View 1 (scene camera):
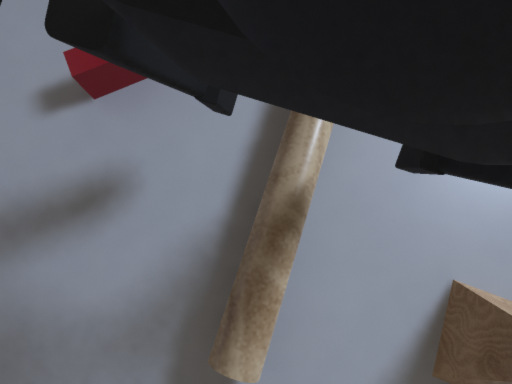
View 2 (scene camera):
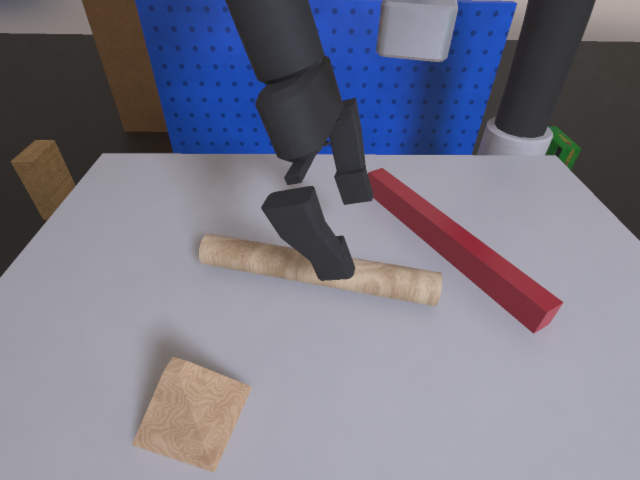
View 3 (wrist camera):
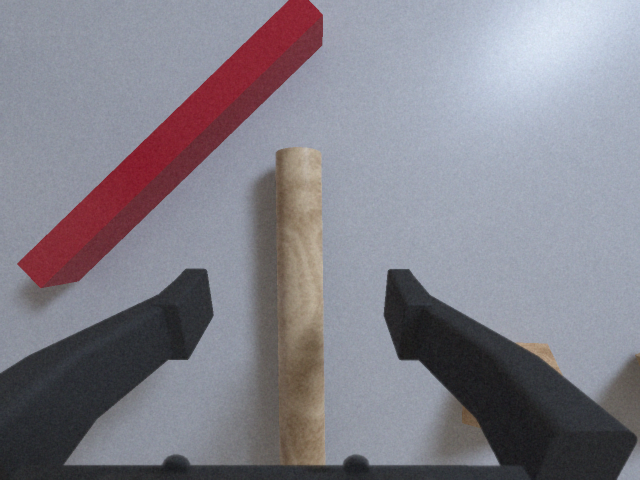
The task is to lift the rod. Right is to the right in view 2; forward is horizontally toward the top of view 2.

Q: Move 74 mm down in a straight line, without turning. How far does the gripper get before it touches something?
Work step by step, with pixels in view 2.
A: Path of the gripper's tip: (348, 232) to (343, 294)
Height above the table: 62 mm to -11 mm
After 59 mm, a finger hits the table at (319, 321).
Answer: About 59 mm
